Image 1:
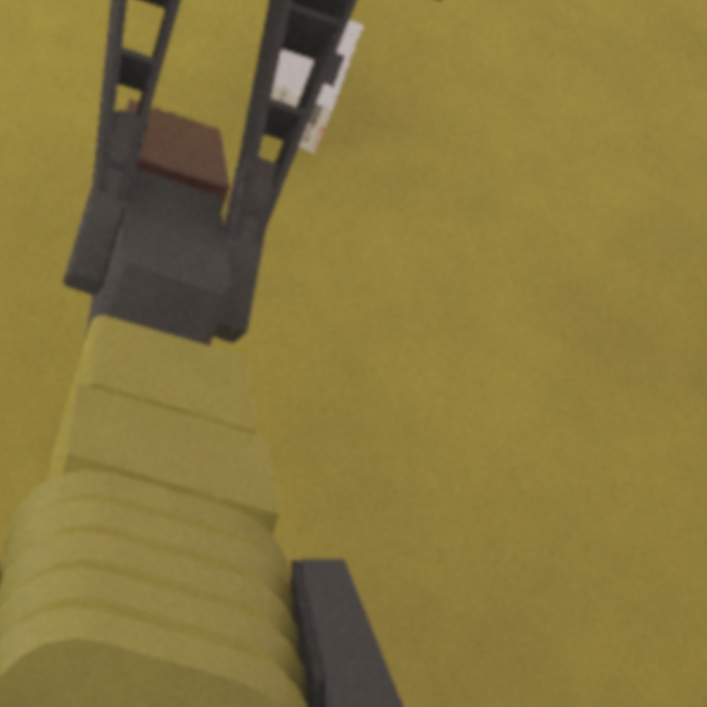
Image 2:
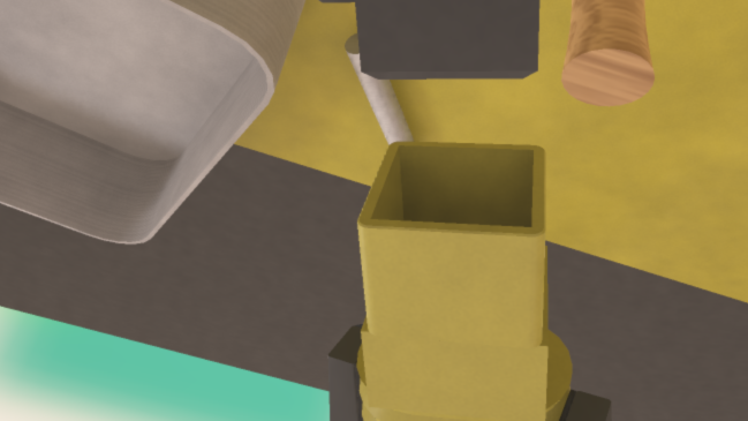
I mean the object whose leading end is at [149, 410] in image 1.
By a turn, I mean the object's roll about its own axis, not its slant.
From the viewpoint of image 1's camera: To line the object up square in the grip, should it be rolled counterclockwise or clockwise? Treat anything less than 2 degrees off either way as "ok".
Counterclockwise

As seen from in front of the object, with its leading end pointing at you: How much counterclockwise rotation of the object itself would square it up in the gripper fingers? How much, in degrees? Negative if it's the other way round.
-16

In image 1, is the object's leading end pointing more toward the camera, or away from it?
Away

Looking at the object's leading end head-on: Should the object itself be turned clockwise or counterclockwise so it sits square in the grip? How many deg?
Clockwise, 16 degrees
